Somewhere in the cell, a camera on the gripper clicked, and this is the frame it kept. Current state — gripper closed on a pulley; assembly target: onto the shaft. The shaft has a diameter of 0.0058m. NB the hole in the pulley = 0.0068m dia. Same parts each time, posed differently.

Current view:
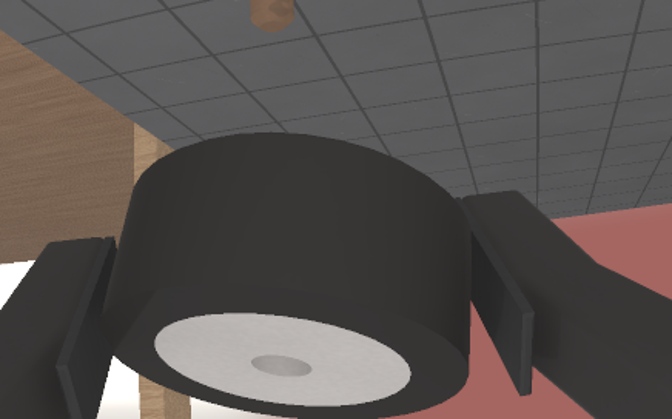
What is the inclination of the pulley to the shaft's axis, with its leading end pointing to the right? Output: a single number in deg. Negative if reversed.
+10

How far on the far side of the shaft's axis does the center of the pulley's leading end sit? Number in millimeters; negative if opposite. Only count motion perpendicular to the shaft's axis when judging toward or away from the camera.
+0.5

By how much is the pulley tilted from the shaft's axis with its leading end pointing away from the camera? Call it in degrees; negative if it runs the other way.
+17

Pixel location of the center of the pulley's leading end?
(299, 230)

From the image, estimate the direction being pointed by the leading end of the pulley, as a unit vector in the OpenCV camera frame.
[0.11, -0.84, 0.53]

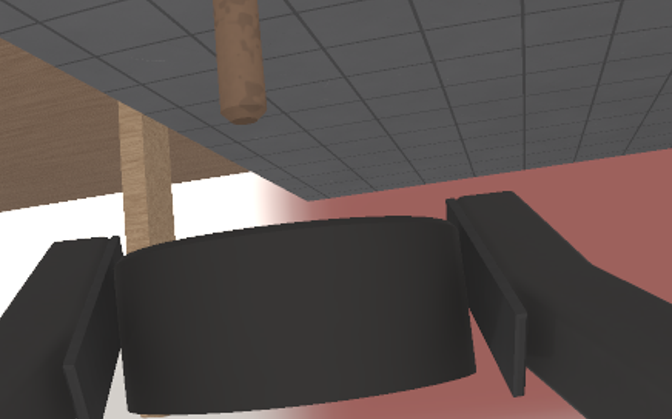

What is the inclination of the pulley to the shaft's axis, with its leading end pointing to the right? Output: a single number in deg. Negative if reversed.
-1

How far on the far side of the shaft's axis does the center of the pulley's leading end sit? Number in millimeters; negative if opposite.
+0.6

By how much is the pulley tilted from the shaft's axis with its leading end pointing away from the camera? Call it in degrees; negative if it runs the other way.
0

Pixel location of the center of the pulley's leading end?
(285, 247)

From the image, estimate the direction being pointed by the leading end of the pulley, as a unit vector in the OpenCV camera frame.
[-0.12, -0.98, 0.18]

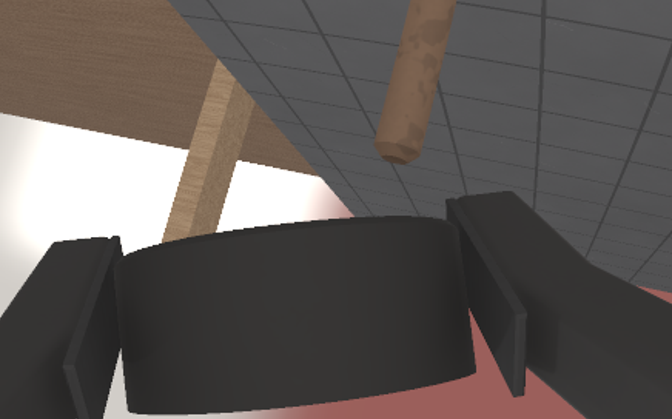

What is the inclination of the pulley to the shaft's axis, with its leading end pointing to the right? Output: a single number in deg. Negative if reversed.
-22

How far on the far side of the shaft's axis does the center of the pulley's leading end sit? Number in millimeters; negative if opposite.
+2.9

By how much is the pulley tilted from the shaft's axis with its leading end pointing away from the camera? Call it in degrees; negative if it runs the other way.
-1

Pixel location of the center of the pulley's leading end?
(285, 247)

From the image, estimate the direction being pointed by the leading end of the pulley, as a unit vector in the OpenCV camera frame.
[-0.12, -0.98, 0.18]

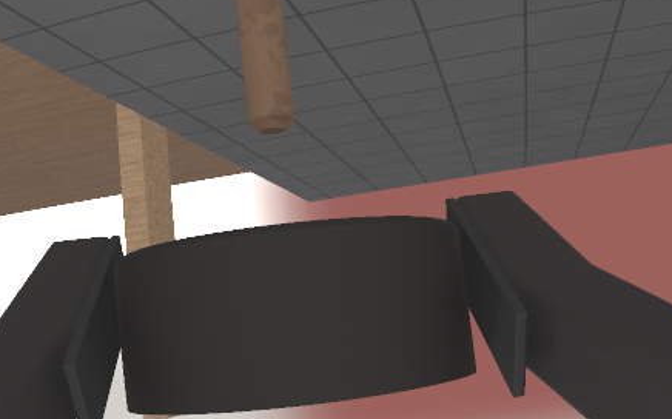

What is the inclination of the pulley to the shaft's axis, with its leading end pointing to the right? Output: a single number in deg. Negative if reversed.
0

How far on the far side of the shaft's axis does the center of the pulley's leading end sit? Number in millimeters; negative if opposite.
0.0

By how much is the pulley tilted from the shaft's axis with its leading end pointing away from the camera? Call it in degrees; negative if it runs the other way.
0

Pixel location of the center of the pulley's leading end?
(285, 247)

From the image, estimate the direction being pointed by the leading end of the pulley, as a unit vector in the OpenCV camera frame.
[-0.12, -0.98, 0.18]

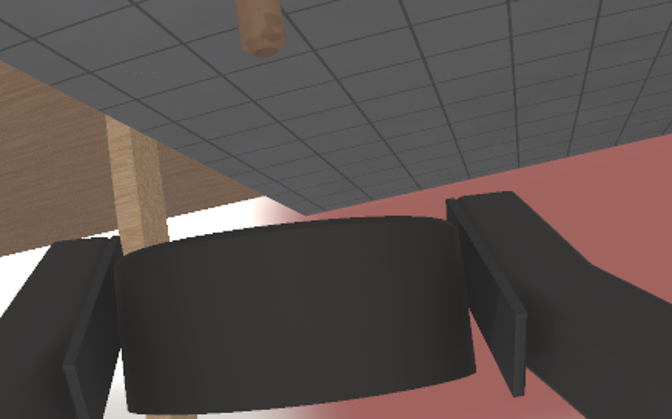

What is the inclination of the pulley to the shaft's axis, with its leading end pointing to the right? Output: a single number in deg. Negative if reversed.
+3

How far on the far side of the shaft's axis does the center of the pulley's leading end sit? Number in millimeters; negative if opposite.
+1.0

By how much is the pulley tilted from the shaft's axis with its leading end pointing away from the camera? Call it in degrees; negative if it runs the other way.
-2

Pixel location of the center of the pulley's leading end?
(285, 247)

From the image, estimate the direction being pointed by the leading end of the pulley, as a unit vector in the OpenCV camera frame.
[-0.12, -0.98, 0.18]

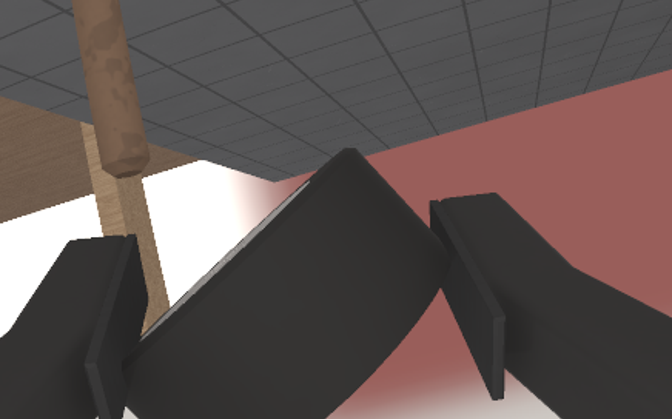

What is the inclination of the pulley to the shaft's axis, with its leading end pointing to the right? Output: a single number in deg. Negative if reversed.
-30

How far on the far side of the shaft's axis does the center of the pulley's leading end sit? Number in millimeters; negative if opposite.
+5.6

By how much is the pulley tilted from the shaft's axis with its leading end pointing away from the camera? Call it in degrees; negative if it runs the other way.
-5

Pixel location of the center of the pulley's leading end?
(224, 260)

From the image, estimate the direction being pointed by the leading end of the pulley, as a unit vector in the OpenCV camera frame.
[-0.68, -0.73, -0.04]

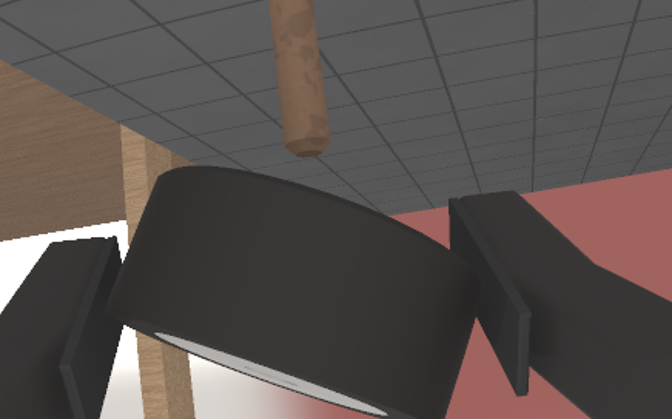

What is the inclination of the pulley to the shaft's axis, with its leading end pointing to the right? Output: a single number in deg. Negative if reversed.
+25

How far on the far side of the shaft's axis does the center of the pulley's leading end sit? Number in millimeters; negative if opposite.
-0.1

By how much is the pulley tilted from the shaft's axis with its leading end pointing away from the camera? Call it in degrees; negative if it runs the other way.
+6

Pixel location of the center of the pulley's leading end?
(318, 238)

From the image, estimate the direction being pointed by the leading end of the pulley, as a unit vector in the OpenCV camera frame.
[0.32, -0.90, 0.28]
